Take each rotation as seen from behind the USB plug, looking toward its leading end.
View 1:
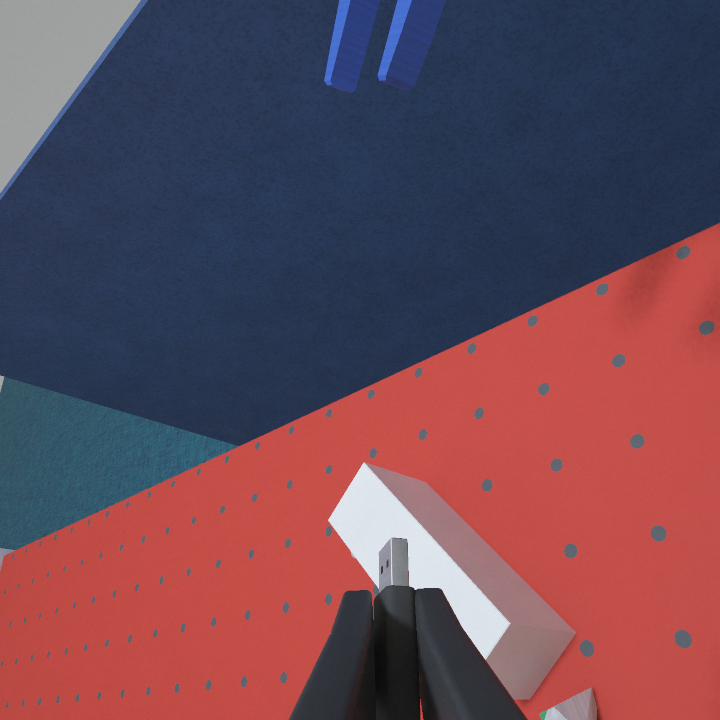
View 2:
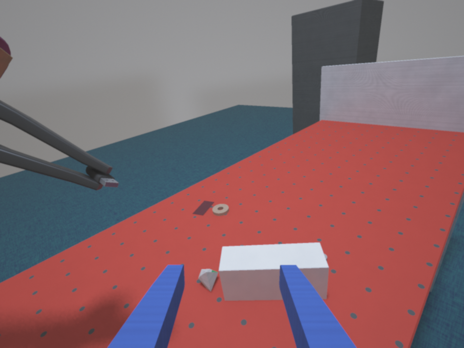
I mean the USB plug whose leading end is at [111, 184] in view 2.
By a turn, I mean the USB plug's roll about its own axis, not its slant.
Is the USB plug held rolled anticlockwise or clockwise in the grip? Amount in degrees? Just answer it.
15° clockwise

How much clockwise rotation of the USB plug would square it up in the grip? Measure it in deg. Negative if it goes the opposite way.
-15
